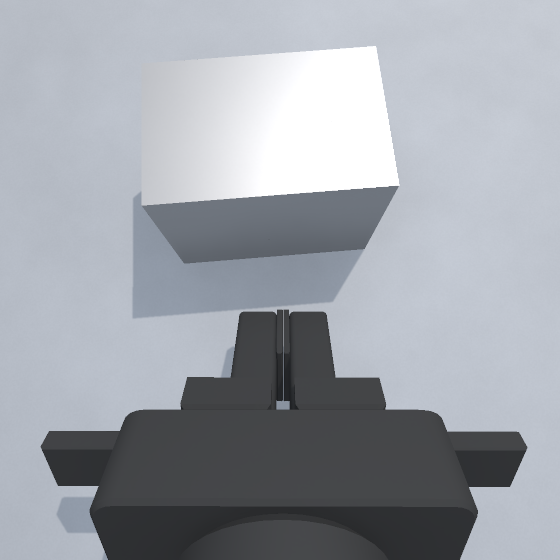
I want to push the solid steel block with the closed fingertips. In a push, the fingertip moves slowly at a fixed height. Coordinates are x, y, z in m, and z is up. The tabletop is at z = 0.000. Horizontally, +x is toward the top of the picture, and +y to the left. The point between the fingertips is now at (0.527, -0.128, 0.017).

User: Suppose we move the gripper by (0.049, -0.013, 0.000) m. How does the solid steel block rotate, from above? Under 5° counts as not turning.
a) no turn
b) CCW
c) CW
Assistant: b

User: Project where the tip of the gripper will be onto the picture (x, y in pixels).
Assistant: (314, 215)

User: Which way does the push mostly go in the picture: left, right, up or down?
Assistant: up

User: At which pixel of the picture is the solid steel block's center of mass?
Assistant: (267, 168)

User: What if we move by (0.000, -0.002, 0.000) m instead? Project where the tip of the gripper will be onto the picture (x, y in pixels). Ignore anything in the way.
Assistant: (287, 333)
